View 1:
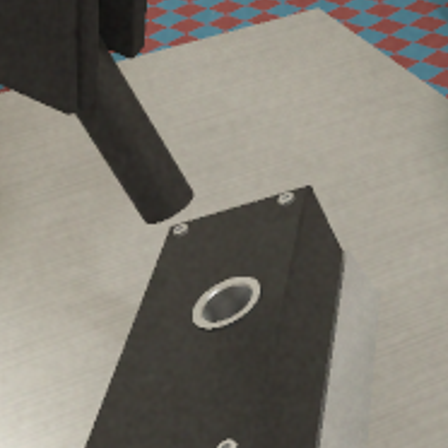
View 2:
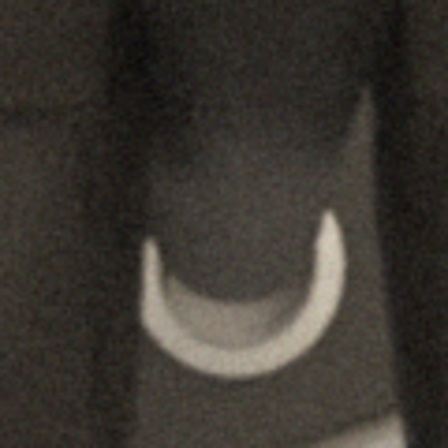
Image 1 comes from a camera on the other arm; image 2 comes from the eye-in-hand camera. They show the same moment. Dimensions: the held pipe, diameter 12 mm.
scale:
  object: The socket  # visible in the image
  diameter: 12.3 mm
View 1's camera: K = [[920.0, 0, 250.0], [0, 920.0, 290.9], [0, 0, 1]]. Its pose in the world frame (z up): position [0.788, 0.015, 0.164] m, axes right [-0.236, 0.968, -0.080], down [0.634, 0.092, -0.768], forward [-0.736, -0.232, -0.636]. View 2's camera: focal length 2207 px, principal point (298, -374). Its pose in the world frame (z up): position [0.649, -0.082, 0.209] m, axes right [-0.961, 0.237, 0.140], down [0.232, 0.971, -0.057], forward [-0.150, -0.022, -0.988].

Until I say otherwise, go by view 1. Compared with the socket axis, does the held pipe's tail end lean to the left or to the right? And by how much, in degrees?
1 degree left

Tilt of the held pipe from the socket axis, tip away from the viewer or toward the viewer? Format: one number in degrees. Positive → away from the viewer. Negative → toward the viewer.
-4

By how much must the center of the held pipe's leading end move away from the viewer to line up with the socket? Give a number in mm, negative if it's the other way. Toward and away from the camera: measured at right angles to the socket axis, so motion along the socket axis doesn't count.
0
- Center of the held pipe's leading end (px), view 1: (168, 206)
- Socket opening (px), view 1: (225, 301)
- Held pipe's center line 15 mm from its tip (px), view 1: (131, 146)
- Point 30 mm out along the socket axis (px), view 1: (162, 195)
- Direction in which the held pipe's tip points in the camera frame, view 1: [0.45, 0.75, 0.48]
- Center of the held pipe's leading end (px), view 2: (235, 213)
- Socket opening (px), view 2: (236, 263)
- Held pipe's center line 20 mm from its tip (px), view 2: (243, 146)
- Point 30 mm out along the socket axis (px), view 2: (235, 209)
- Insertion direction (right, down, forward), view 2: [-0.02, 0.39, 0.92]
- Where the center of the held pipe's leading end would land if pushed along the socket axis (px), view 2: (236, 261)
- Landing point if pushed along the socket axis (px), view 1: (225, 301)

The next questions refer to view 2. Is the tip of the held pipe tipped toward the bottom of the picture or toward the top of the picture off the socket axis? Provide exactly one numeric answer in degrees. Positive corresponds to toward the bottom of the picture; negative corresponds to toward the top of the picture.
3

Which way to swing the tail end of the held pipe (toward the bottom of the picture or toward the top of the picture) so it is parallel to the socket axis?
Down
